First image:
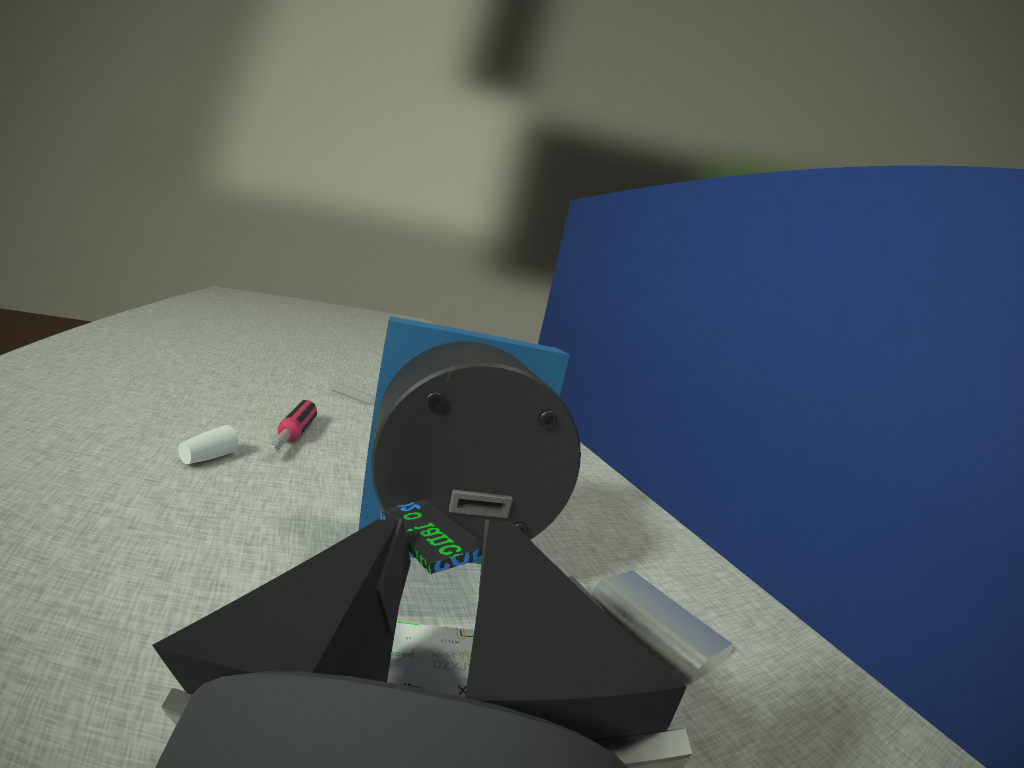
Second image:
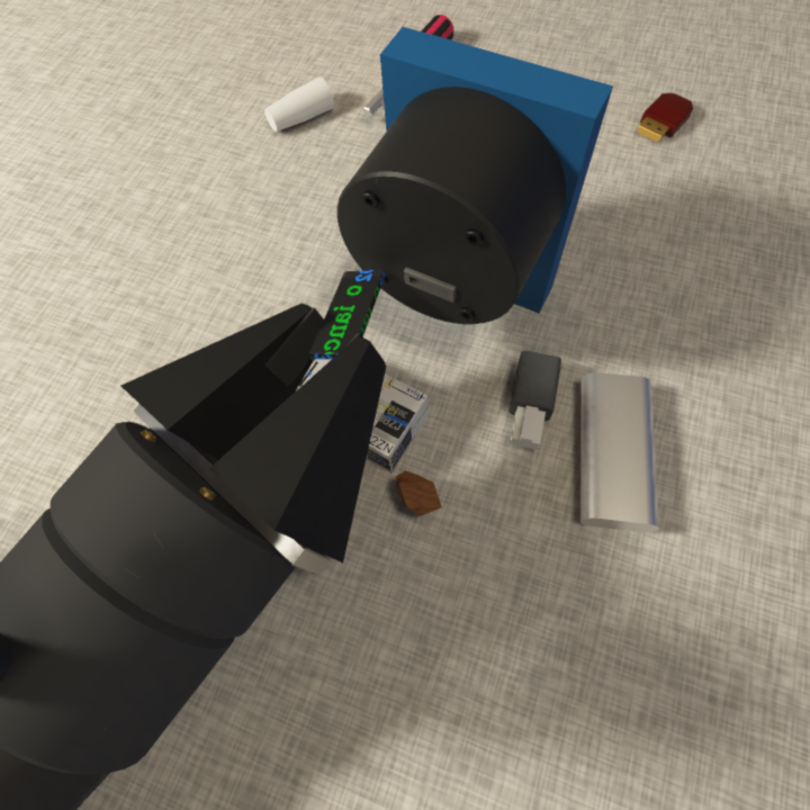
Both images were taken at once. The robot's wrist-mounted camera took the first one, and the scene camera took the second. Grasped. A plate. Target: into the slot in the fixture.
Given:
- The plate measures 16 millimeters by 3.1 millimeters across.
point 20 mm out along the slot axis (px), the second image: (404, 327)
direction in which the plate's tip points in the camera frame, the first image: [-0.50, -0.05, 0.86]

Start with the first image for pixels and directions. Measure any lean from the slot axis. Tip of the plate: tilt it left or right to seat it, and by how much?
Right by 19°

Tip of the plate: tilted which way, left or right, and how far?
19° to the left

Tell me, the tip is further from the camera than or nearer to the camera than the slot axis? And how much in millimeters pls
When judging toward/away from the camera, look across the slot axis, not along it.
nearer, 5.1 mm
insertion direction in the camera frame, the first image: [-0.21, -0.24, 0.95]
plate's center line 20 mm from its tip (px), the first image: (424, 528)
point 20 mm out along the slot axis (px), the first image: (491, 536)
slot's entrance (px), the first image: (481, 505)
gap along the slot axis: 2.8 mm
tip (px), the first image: (403, 509)
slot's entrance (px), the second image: (428, 286)

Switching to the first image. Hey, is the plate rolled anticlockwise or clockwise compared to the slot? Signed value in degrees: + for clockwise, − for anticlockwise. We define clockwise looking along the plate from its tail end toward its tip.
-15

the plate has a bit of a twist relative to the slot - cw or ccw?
ccw

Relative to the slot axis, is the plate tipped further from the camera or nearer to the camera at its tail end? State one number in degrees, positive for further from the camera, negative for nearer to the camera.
-8

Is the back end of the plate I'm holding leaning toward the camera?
Yes.
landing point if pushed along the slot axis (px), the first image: (403, 505)
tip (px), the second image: (364, 273)
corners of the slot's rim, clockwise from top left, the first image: (458, 498), (505, 503), (503, 512), (456, 507)
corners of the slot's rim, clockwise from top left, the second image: (409, 276), (448, 291), (448, 297), (409, 282)
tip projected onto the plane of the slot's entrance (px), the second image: (368, 268)
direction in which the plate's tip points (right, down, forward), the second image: [0.21, -0.77, 0.61]
